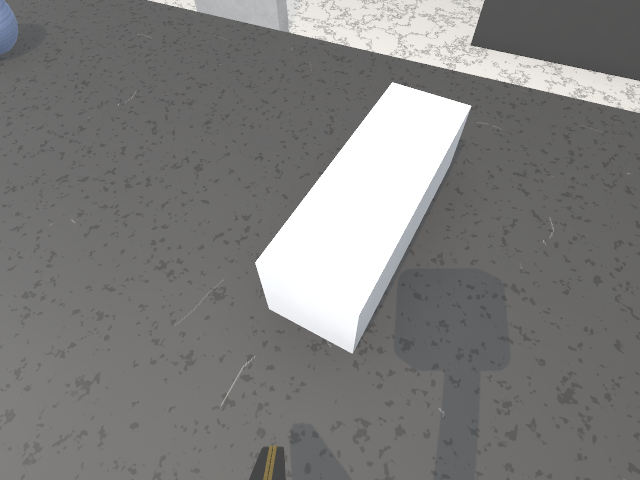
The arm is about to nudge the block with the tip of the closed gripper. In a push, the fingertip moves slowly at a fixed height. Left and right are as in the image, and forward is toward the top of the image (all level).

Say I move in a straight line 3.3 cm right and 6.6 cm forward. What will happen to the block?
It slides along with almost no turn.
